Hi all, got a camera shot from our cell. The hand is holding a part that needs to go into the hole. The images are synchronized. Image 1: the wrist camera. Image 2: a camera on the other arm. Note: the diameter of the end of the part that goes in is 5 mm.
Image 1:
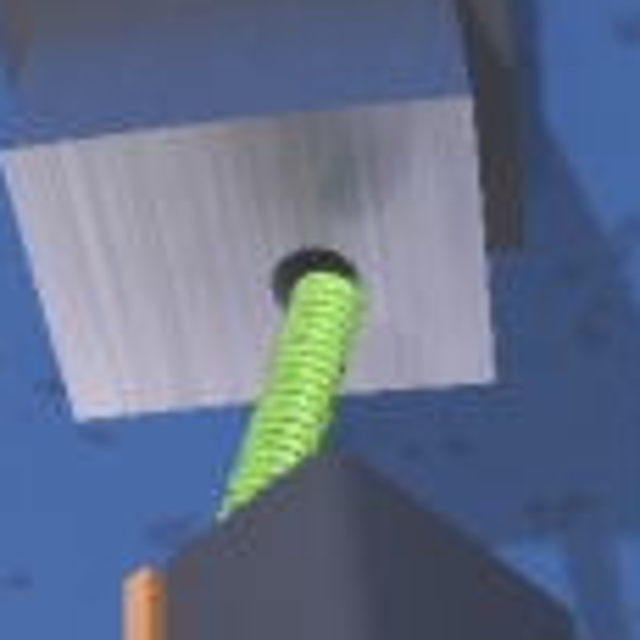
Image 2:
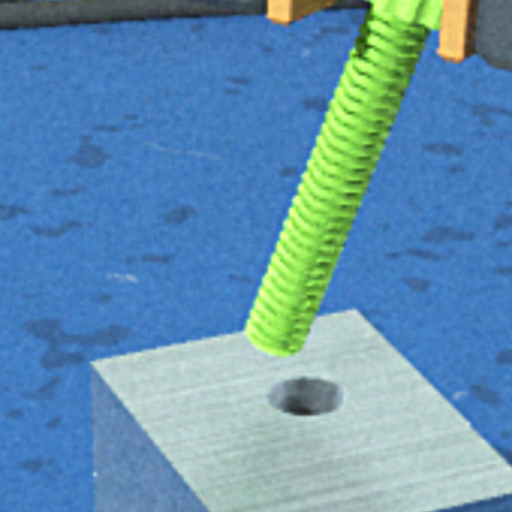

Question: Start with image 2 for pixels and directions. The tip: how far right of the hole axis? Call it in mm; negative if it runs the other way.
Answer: -2.7
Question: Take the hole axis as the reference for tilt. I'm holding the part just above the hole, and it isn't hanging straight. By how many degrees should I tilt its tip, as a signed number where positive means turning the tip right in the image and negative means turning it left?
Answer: 17°
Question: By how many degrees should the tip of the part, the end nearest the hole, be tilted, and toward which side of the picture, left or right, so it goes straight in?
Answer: 17° to the right
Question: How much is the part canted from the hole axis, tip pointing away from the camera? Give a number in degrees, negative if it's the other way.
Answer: 9
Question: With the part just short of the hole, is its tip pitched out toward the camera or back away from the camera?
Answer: Back away from the camera
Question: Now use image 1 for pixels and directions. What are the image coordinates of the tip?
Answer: (330, 296)
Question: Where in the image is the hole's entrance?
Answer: (315, 284)
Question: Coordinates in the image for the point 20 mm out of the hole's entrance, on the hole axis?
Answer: (315, 465)
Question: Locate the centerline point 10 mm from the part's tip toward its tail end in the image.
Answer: (294, 408)
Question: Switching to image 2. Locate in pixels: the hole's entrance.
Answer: (306, 396)
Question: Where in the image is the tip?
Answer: (273, 338)
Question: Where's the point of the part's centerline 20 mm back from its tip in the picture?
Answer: (354, 132)
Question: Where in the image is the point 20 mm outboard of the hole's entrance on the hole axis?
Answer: (310, 164)
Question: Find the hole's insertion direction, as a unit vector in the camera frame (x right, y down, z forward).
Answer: [-0.02, 0.81, 0.59]
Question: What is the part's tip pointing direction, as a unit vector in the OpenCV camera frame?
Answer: [-0.32, 0.67, 0.67]
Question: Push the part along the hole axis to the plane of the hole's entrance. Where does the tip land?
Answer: (273, 394)
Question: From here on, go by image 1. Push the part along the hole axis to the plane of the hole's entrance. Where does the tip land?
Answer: (329, 255)
